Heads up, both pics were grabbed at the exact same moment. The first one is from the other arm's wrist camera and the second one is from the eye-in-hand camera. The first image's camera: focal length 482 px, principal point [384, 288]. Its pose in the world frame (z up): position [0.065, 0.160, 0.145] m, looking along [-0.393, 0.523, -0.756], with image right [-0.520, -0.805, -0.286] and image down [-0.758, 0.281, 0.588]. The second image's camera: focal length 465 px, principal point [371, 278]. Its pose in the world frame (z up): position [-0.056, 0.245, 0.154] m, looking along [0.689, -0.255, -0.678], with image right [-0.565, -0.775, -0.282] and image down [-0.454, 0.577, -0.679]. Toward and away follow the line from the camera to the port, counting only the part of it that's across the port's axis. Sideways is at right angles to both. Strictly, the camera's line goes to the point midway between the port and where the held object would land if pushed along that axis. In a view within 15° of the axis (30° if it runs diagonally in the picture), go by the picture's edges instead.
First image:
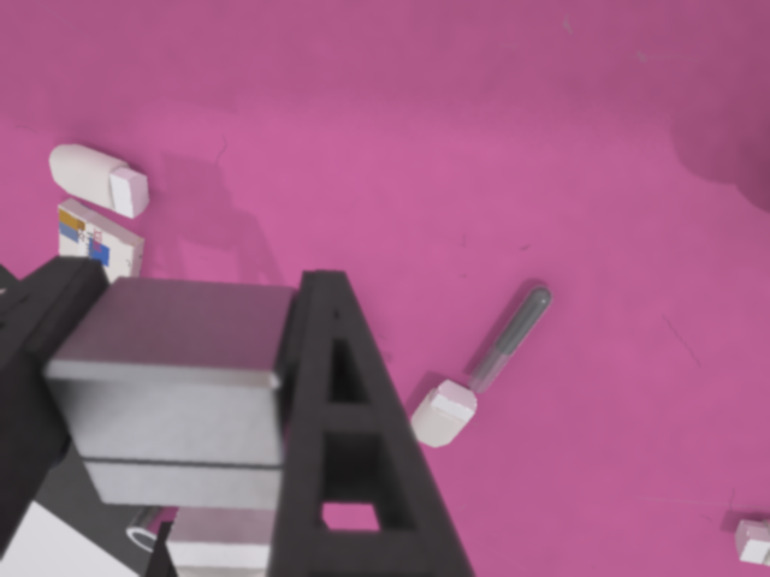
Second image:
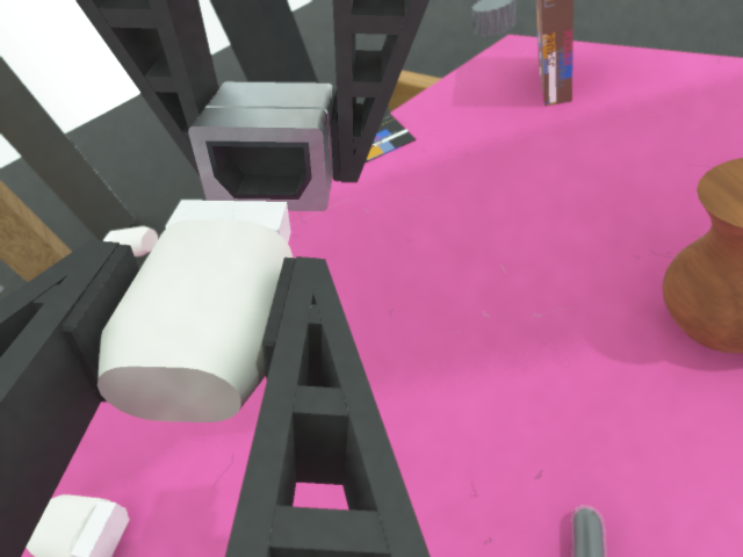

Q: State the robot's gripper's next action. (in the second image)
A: It's lined up and straight, so push it straight in.
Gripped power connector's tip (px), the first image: [227, 514]
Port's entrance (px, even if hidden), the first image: [213, 448]
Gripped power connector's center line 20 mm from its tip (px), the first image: [238, 569]
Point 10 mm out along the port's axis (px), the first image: [221, 486]
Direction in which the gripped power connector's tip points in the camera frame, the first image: [0.08, -0.81, -0.58]
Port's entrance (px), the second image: [261, 171]
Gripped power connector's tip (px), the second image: [240, 225]
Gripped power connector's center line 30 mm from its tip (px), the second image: [182, 365]
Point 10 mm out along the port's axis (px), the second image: [251, 198]
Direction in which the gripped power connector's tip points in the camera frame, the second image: [0.03, -0.66, 0.75]
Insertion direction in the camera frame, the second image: [0.02, -0.66, 0.75]
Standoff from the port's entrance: 1.88 cm
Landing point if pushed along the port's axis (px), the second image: [261, 171]
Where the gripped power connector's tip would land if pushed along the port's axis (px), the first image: [213, 448]
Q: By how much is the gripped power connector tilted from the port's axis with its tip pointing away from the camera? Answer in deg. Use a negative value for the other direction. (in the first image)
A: 0
